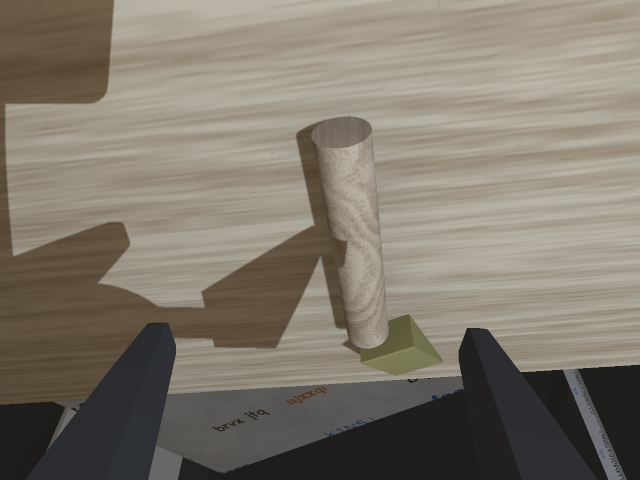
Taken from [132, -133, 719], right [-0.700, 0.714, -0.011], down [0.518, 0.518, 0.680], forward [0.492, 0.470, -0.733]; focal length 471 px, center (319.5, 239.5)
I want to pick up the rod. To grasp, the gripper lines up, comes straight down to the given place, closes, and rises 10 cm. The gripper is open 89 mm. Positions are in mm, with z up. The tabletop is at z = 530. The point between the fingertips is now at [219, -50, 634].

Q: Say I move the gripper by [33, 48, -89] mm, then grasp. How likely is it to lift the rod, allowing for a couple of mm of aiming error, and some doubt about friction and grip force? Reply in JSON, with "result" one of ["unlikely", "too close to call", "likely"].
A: {"result": "too close to call"}

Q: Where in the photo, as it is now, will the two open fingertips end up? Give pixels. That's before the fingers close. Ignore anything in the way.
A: [258, 259] and [426, 262]

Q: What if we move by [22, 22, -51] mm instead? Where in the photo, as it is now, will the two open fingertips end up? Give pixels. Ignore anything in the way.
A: [216, 278] and [423, 281]

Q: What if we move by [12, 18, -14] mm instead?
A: [207, 337] and [455, 341]

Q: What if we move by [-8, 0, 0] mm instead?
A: [186, 323] and [484, 328]

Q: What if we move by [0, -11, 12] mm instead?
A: [127, 354] and [449, 359]

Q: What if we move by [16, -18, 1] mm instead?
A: [90, 334] and [384, 339]

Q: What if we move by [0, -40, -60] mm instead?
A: [116, 149] and [364, 154]
